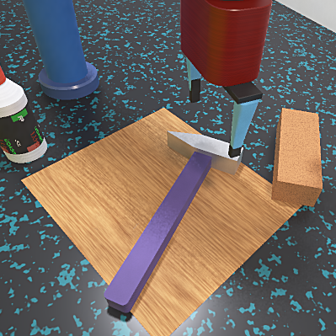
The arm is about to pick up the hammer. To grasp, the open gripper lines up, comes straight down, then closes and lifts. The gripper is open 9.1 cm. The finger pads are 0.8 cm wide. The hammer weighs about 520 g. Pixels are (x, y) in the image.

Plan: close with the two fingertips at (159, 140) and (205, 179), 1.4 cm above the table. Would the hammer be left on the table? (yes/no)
no
